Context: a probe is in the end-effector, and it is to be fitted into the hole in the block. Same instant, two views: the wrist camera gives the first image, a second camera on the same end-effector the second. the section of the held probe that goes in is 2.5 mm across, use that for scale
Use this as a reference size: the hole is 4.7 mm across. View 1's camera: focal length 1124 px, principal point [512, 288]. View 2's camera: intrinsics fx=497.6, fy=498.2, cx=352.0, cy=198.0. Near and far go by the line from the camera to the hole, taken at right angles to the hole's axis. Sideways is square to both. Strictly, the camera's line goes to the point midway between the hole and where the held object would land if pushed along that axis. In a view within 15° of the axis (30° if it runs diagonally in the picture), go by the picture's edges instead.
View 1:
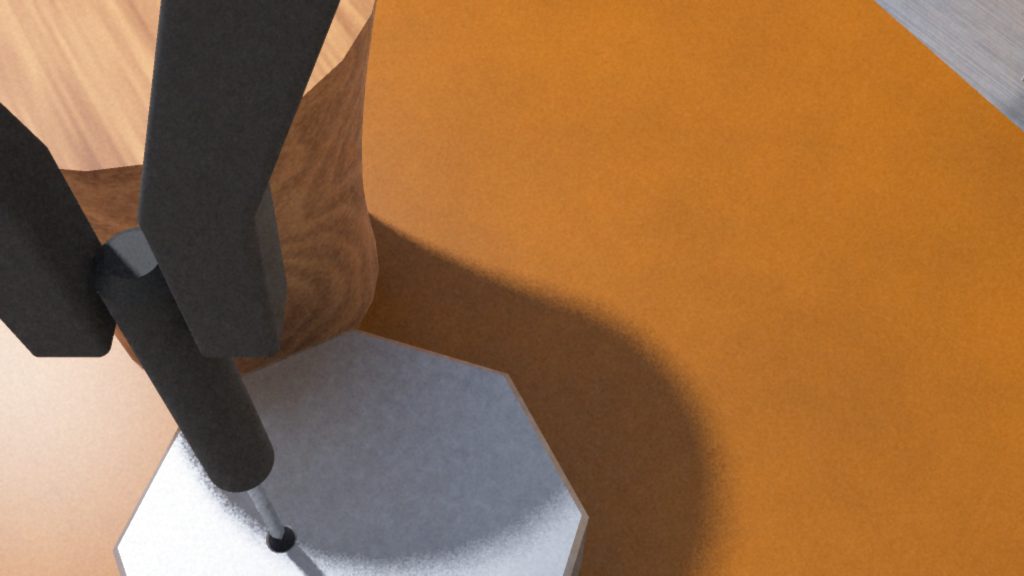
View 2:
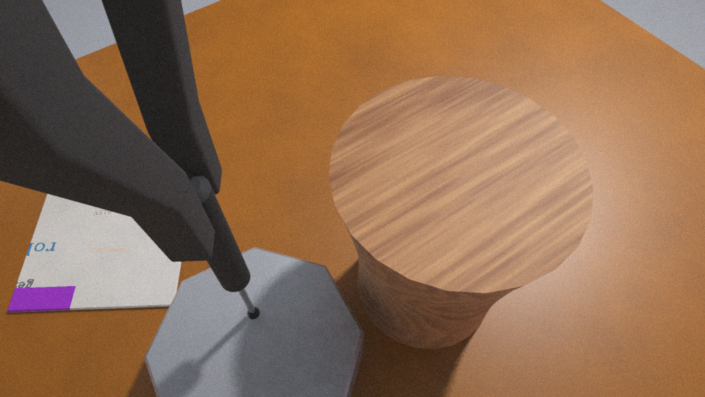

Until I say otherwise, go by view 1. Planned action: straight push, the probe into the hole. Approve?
Yes. It's lined up and straight, so guide it straight in.
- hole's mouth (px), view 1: [281, 538]
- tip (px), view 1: [281, 538]
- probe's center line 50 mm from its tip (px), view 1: [217, 416]
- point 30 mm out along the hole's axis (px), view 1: [247, 471]
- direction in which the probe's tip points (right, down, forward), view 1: [0.00, 0.52, 0.85]
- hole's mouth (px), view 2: [253, 313]
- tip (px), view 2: [253, 312]
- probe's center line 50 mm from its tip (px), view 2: [225, 258]
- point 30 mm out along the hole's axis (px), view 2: [238, 283]
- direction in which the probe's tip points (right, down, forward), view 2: [0.01, 0.53, 0.85]
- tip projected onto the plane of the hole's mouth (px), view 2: [253, 312]
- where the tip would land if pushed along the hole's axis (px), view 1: [281, 538]
